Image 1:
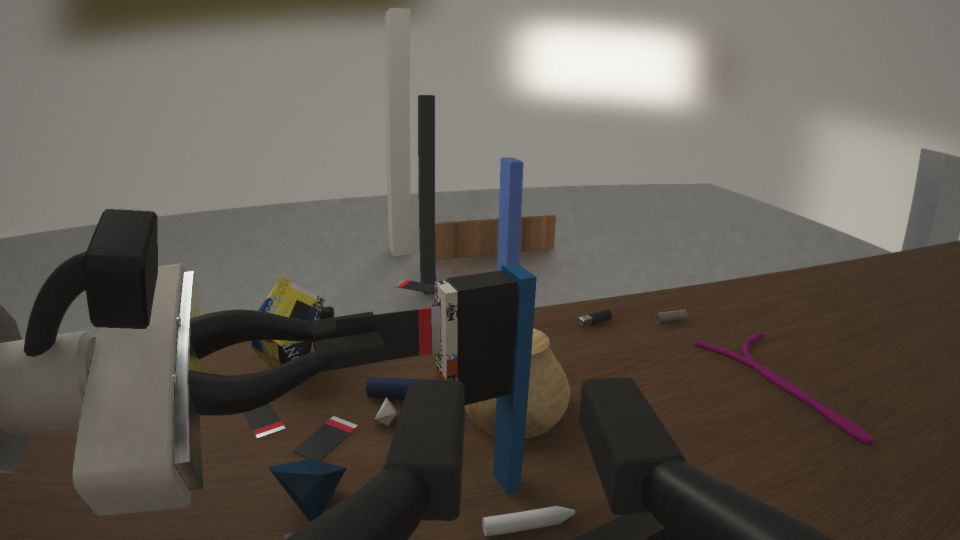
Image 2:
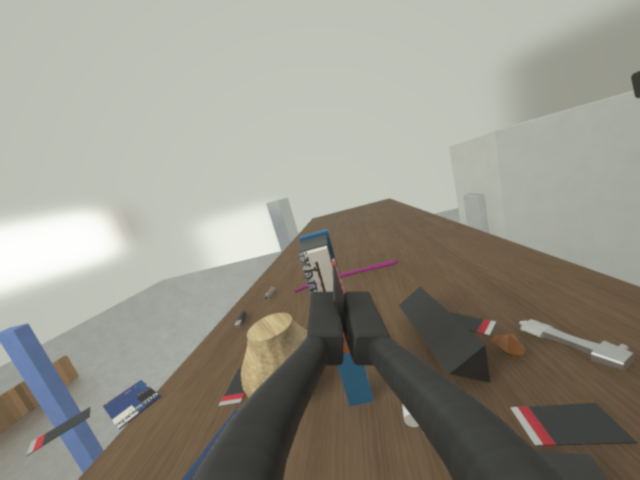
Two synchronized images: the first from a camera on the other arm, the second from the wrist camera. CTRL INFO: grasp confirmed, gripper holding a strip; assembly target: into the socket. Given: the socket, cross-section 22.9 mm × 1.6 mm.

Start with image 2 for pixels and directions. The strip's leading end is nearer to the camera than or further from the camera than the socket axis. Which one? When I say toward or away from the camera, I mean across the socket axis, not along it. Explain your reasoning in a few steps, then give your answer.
Image 2: tip at [339, 278], socket at [322, 282]
Image 1: tip at [440, 329], socket at [440, 321]
Let g be the gap along the axis, d the offset away from image 2's camera, and s the offset to the right in image 2
s ≈ 9.2 mm
In image 2 it looks -1.5 mm out along the axis: 0.38 g + 0.92 d - 0.09 s = -1.5
In image 1 it looks 0.9 mm out along the axis: 0.95 g + 0.18 d - 0.24 s = 0.9
Solving: g = 3.7 mm, d = -2.3 mm
Answer: nearer

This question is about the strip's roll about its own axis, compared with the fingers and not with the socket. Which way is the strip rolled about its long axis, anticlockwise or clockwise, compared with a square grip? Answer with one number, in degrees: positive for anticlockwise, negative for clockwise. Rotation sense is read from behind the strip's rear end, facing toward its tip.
18

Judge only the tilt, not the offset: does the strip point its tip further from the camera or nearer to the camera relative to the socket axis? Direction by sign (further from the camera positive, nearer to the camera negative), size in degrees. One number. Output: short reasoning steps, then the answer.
If it were straight, the strip would be seen about 22° from end-on
It's seen about 21° from end-on
Its rear end leans 22 - 21 = 1° nearer to the camera, so its tip points further from the camera
Answer: 1

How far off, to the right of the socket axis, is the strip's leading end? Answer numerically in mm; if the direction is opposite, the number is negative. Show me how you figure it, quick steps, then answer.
Tip at [339, 278], socket at [322, 282]
Gap along the axis ≈ 3.7 mm
Pushed straight in, it lands at [338, 276]
Its miss has a component of 17.4 px to the right
Scale that way ≈ 1.89 px/mm
Offset = 17.4 / 1.89 = 9.2 mm
Answer: 9.2

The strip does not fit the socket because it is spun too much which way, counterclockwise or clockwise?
counterclockwise

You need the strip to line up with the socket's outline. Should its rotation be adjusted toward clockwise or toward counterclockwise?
It should be adjusted toward clockwise.

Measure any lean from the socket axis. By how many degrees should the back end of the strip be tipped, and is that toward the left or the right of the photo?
3°, toward the right.

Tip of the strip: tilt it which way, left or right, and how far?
3° to the left
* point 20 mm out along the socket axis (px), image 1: [399, 328]
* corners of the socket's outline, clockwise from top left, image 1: [439, 298], [440, 299], [441, 343], [440, 342]
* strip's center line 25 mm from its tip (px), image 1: [385, 337]
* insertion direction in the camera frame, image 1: [0.91, -0.13, 0.38]
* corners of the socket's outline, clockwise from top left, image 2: [314, 262], [317, 261], [329, 301], [326, 301]
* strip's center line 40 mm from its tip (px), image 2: [343, 321]
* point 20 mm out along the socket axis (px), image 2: [322, 299]
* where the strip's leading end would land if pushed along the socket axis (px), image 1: [447, 328]

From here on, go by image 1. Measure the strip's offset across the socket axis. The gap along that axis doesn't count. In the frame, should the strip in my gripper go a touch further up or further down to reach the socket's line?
up

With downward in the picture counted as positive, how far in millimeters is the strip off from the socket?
+3.8 mm
